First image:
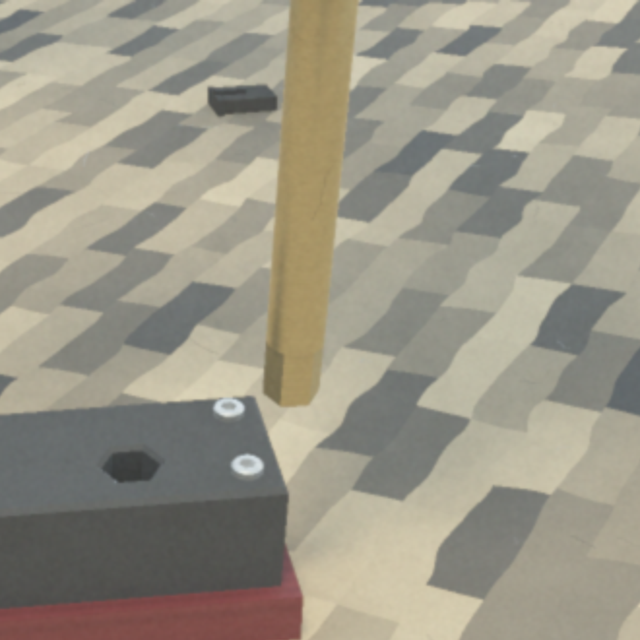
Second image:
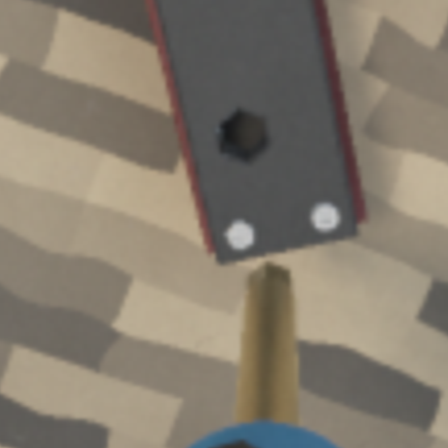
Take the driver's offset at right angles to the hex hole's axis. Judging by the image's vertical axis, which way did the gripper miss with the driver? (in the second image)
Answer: Down
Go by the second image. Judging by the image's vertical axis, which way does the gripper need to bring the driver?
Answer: Up
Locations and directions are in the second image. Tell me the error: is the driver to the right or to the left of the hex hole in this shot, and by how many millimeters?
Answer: To the right, 4.6 millimeters
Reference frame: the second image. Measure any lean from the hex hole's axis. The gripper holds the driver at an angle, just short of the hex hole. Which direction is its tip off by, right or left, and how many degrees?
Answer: Right, 1.9 degrees
